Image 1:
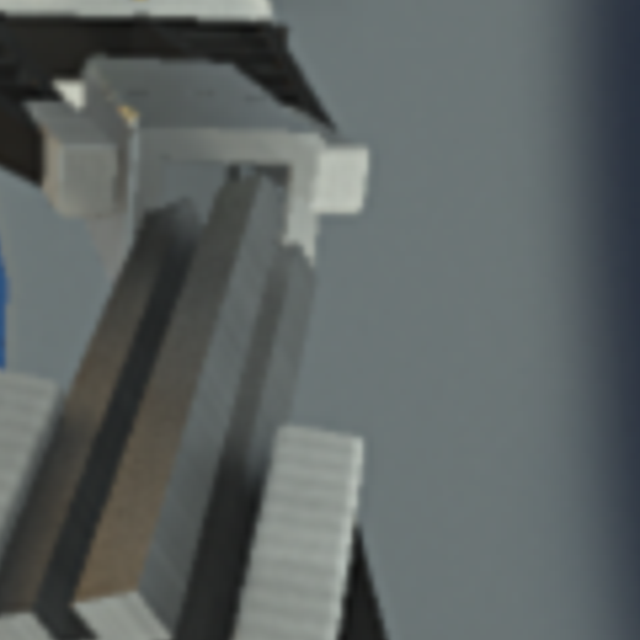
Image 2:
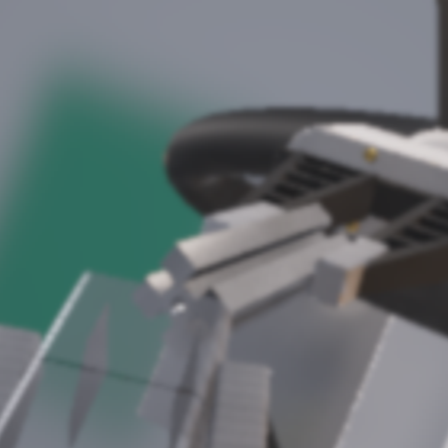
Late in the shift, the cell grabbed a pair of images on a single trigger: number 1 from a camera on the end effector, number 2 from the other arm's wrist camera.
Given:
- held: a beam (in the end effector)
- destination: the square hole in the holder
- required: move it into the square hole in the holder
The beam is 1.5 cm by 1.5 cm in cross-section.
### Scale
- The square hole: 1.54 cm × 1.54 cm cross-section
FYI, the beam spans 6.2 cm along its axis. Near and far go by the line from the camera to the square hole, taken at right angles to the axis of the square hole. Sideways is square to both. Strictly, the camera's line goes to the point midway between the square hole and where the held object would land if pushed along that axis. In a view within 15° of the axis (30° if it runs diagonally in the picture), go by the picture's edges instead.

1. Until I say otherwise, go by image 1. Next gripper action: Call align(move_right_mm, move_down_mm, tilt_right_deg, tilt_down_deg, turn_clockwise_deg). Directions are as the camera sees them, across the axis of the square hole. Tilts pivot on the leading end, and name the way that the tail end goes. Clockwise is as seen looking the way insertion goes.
align(1.4, 1.2, 23, -13, 31)
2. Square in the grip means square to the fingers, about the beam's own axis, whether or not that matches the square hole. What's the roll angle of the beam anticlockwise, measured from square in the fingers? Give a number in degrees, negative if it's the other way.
+31
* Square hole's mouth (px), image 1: (223, 225)
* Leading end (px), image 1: (232, 245)
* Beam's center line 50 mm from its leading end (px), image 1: (134, 561)
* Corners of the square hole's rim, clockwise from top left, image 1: (166, 163), (289, 167), (277, 285), (157, 284)
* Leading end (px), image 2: (178, 303)
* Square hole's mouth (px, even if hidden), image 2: (153, 345)
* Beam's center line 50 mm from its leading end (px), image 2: (296, 254)
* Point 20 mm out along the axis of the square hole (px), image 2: (181, 278)
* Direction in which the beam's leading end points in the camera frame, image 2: [-0.44, 0.13, -0.89]
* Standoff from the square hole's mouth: 11.1 mm
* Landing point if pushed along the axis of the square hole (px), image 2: (162, 342)
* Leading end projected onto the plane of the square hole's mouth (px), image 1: (211, 217)
